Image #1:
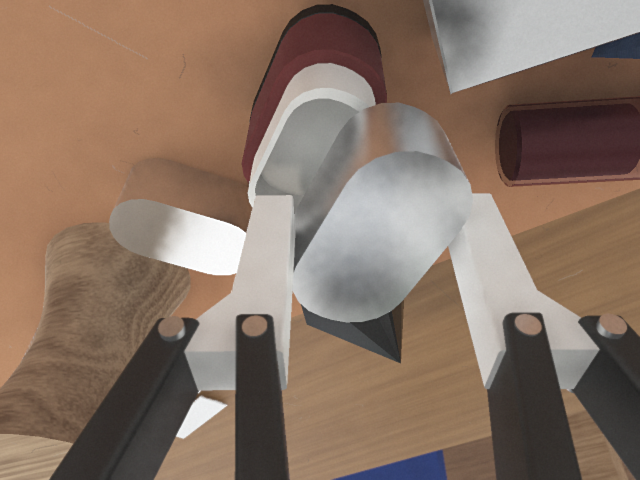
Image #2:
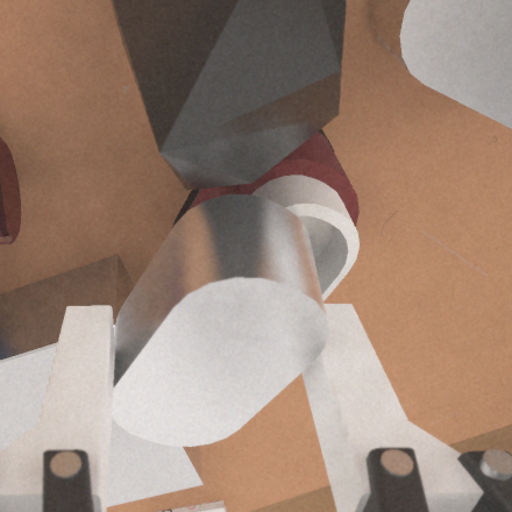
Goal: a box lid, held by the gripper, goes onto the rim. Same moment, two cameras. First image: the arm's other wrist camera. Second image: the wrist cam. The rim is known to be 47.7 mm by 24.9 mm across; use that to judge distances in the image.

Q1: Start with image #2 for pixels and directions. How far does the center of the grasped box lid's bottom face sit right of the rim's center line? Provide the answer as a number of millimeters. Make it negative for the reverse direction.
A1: -13.7
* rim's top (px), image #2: (270, 294)

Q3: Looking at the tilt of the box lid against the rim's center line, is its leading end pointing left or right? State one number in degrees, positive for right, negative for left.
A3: 4
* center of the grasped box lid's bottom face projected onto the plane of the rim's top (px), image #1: (365, 179)
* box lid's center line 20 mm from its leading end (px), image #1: (375, 238)

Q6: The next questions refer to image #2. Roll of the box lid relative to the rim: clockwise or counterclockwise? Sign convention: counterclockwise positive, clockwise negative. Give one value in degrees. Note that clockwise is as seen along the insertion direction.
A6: -1
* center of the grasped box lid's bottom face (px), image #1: (366, 191)
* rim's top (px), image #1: (309, 166)

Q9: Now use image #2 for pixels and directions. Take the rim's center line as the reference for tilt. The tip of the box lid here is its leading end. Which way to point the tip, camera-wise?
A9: Away from the camera.
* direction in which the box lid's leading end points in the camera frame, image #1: [-0.03, -0.63, 0.78]

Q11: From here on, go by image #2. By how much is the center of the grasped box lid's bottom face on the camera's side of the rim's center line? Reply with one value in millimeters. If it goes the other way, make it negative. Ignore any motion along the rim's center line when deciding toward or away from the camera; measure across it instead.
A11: 8.3
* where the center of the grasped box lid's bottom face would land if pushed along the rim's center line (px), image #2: (204, 278)
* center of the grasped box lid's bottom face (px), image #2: (206, 292)

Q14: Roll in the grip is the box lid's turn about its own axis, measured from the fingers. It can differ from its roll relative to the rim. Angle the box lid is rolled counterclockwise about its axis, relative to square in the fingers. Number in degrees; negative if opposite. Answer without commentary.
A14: -27
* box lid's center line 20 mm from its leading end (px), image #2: (209, 361)

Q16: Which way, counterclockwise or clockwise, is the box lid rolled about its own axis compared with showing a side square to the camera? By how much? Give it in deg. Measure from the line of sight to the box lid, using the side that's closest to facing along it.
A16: clockwise, 32 deg
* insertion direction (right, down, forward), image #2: [-0.01, -0.68, 0.73]

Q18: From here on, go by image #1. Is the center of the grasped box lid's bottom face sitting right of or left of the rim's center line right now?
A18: right

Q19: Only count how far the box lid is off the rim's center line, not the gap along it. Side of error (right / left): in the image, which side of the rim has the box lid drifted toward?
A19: Right
